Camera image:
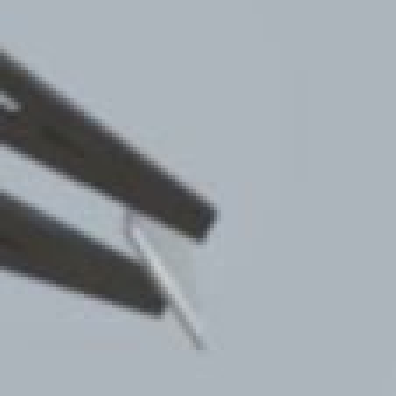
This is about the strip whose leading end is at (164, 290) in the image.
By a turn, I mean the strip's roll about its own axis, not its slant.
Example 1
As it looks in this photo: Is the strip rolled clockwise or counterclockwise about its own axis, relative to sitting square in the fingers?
Clockwise

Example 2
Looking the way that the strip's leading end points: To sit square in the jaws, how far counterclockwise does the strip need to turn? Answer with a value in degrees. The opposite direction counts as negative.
-30.2

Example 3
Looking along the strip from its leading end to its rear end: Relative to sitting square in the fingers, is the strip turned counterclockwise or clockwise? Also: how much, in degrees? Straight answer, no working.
Clockwise, 30.2 deg

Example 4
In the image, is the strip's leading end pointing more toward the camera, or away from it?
Toward
